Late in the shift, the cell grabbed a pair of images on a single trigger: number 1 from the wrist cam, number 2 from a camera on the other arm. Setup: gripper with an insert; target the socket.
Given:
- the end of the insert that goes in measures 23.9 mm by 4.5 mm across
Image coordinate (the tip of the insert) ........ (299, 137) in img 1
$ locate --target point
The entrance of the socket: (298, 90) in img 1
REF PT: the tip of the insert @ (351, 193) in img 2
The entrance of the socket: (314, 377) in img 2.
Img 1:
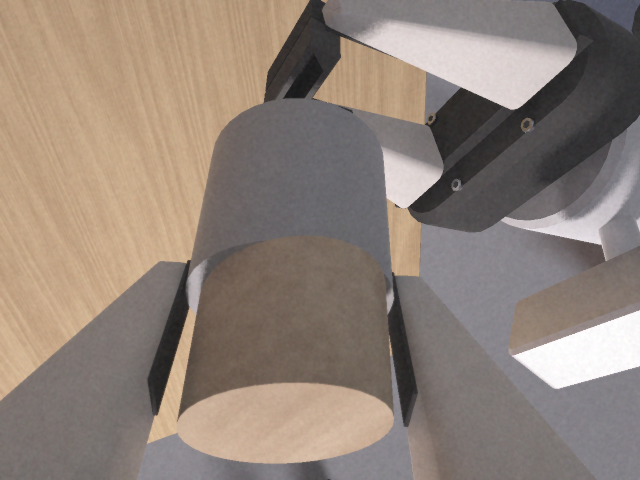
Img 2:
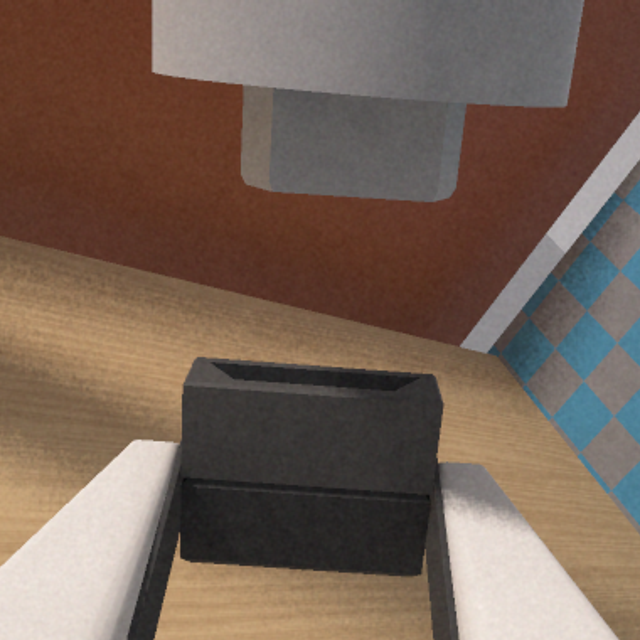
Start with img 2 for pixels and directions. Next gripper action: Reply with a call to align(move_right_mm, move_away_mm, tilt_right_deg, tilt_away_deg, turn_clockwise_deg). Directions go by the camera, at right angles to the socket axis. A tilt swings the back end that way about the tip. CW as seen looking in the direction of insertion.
align(-2.4, 0.0, 0, 0, 5)
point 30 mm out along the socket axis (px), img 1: (293, 168)
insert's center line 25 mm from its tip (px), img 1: (295, 215)
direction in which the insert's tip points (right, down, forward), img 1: [0.02, -0.80, 0.59]
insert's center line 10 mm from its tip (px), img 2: (359, 96)
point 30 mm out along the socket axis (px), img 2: (334, 107)
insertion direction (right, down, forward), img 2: [-0.08, 0.93, 0.37]
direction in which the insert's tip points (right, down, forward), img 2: [-0.08, 0.93, 0.37]
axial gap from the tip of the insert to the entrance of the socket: 21 mm
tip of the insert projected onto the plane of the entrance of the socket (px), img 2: (335, 379)
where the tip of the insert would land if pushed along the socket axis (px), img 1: (303, 84)
